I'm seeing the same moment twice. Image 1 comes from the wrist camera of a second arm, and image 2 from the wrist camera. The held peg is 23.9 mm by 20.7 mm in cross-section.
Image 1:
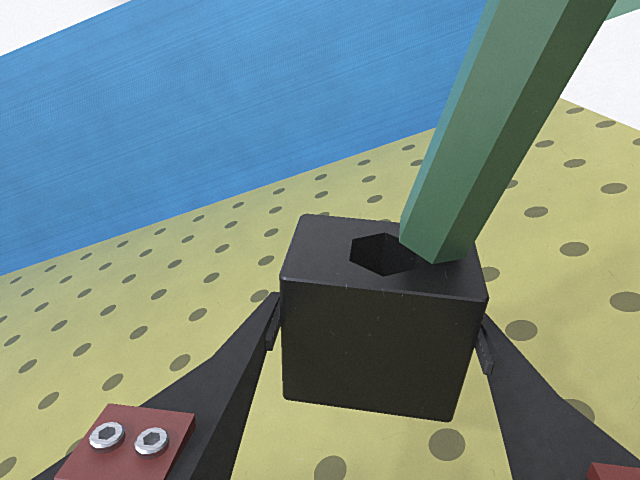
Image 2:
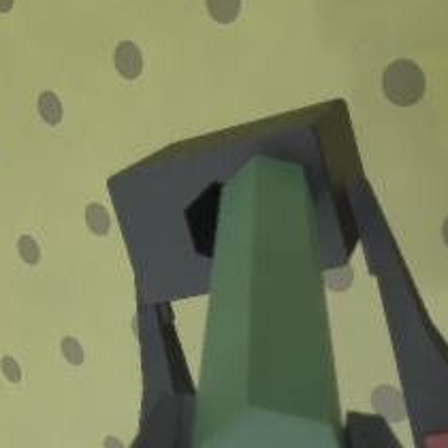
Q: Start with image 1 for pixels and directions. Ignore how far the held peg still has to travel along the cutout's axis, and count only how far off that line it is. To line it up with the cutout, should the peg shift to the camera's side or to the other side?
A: the camera's side
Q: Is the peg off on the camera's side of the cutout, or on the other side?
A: the other side
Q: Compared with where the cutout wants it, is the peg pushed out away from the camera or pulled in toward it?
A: Pushed out
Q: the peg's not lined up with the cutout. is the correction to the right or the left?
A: to the left
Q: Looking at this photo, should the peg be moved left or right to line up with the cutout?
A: It should be moved left.
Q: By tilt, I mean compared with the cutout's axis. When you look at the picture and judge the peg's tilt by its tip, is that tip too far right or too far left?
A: The tip is too far left.
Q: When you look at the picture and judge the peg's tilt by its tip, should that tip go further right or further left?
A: The tip should go further right.
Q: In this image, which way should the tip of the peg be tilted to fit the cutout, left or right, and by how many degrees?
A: Right, 10.9 degrees
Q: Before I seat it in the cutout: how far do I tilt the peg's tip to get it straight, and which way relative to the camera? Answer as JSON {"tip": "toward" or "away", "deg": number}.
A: {"tip": "toward", "deg": 8.9}
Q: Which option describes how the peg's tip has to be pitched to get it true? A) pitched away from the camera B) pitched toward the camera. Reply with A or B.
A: B
